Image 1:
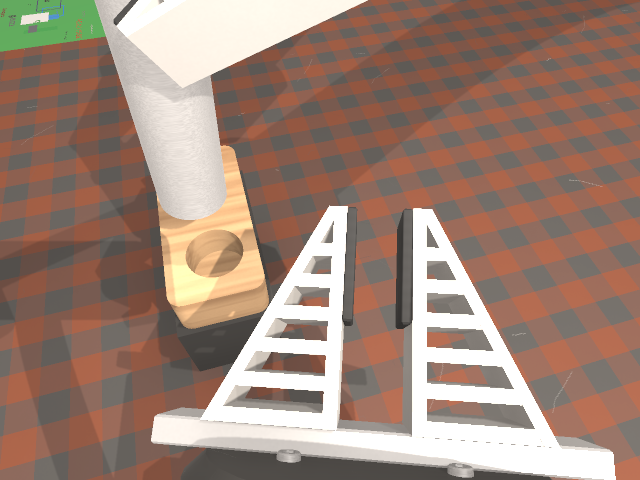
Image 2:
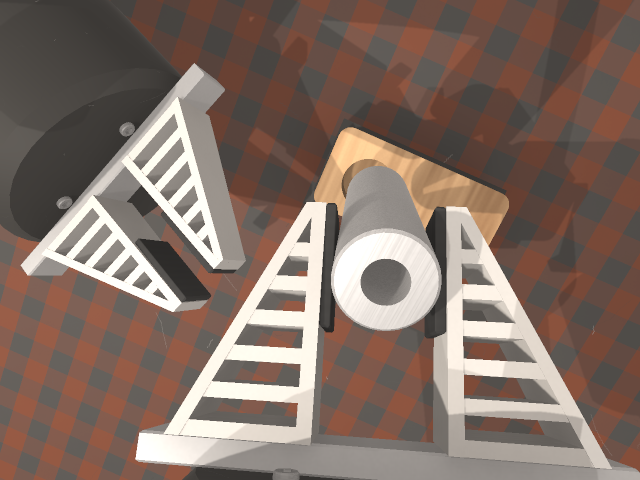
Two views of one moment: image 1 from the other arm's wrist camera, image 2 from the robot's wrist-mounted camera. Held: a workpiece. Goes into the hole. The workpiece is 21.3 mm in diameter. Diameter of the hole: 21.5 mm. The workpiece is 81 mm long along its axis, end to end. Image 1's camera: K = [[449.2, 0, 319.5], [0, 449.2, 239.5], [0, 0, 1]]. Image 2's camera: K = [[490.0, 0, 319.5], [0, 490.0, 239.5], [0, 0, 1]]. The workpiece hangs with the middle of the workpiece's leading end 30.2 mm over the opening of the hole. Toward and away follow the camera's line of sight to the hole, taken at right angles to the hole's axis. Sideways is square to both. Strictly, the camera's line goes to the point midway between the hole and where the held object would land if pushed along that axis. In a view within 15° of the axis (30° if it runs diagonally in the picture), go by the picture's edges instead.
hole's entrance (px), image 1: [214, 252]
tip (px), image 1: [193, 194]
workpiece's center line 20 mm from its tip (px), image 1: [182, 147]
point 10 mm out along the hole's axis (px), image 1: [209, 237]
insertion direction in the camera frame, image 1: [-0.01, 0.56, 0.83]
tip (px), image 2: [377, 196]
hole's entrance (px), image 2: [367, 185]
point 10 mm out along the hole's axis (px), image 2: [367, 188]
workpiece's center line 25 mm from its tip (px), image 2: [378, 213]
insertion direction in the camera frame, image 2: [0.10, -0.21, 0.97]
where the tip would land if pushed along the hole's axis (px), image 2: [375, 186]
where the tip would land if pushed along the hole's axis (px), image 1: [211, 246]
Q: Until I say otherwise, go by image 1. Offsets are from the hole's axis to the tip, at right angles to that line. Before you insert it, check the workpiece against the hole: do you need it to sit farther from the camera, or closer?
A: Closer
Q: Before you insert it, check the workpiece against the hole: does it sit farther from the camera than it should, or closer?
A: Farther
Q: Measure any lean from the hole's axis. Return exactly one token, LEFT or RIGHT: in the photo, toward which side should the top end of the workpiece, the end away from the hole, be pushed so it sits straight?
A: LEFT
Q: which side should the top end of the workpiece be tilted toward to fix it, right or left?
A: left
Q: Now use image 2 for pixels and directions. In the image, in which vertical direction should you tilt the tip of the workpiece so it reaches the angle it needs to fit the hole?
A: Down
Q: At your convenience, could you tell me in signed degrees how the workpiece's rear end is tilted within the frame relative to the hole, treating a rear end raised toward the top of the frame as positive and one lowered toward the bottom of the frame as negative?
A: -5°
